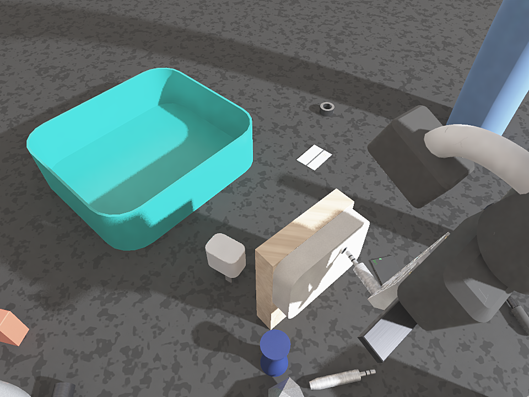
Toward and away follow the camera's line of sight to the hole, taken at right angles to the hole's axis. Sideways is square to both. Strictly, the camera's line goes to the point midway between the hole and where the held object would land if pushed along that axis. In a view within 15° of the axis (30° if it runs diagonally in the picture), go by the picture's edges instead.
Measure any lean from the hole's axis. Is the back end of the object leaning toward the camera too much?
Yes

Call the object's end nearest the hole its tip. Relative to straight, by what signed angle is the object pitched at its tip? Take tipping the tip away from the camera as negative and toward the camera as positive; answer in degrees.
-7°

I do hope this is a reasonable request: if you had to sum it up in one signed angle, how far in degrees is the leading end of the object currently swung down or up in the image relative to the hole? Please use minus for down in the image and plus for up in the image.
+13°

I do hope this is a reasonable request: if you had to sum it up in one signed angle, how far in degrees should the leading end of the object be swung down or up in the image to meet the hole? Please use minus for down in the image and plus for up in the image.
-13°

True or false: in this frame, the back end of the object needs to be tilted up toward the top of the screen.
True
